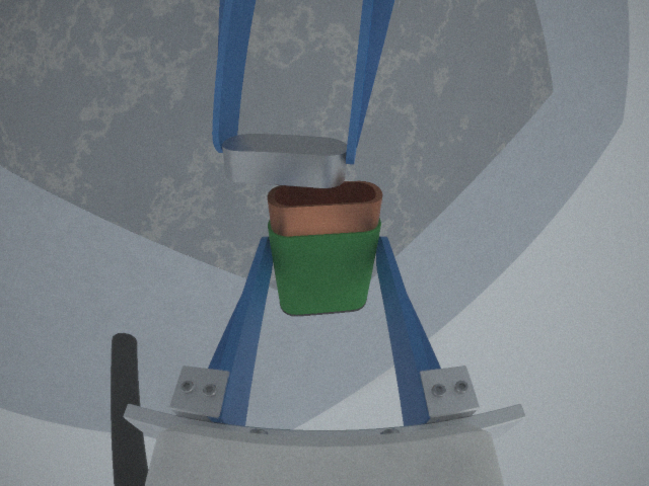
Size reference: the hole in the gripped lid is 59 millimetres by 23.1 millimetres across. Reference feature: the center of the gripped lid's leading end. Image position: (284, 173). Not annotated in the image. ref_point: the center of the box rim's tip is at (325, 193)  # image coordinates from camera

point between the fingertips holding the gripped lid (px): (283, 156)
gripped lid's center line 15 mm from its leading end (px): (284, 146)
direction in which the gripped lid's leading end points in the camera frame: [-0.07, 0.77, 0.63]
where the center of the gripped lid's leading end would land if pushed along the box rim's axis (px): (284, 181)
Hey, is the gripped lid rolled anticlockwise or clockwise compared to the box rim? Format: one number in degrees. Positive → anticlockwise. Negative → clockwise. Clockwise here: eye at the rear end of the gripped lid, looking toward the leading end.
-10
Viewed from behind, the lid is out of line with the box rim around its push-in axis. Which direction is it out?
Clockwise
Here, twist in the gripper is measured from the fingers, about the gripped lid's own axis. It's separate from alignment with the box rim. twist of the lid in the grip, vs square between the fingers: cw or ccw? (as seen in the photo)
ccw
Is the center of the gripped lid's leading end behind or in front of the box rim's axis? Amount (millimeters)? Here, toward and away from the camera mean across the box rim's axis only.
behind, 12.4 mm
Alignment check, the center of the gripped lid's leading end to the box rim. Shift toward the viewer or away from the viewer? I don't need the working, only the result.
toward
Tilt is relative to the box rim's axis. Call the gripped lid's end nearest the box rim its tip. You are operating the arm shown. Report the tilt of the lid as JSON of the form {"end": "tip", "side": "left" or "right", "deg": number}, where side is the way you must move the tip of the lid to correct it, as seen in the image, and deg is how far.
{"end": "tip", "side": "right", "deg": 3}
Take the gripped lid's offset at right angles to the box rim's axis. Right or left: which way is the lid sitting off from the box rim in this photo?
left
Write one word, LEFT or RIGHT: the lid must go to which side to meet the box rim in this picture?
RIGHT
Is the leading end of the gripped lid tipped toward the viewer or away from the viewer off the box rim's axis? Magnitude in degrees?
toward, 3 degrees
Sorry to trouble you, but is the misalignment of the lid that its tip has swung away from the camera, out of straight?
No
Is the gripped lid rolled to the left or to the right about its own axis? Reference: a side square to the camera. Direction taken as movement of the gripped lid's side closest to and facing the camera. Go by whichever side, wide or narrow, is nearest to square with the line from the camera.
left
